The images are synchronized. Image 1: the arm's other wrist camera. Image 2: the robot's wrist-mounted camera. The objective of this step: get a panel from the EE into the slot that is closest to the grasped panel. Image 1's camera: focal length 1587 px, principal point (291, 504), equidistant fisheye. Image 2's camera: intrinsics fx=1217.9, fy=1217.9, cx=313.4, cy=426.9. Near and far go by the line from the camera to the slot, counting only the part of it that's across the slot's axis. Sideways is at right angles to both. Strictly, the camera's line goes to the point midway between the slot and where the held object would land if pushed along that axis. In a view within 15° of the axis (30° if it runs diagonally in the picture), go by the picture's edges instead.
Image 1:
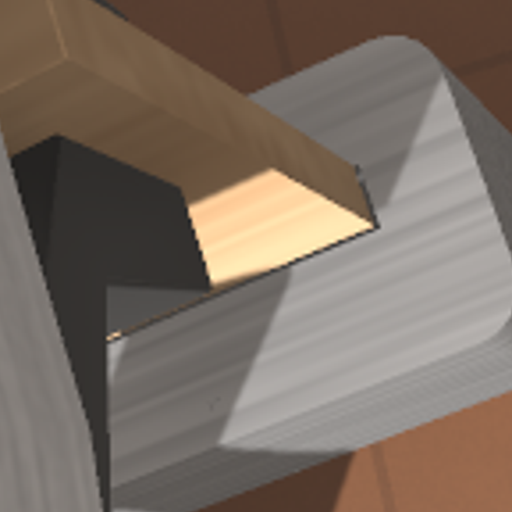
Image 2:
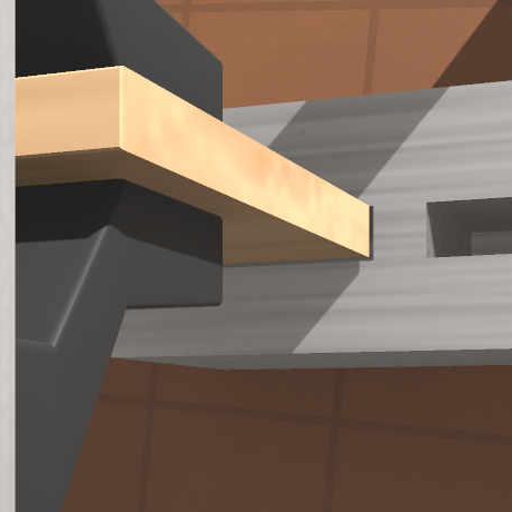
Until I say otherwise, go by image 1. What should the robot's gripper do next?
It's lined up and straight, so push it straight in.
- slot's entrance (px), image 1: (226, 257)
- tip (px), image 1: (222, 256)
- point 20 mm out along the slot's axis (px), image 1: (137, 223)
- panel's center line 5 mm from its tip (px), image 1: (201, 248)
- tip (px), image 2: (253, 238)
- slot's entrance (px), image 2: (256, 239)
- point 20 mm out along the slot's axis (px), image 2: (185, 213)
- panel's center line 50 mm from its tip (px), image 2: (23, 152)
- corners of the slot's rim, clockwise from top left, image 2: (146, 220), (373, 205), (373, 260), (146, 271)
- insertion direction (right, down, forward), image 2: [0.34, 0.00, 0.94]
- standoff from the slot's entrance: 1.0 mm
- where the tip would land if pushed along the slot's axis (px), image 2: (256, 239)
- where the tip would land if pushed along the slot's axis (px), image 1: (226, 258)
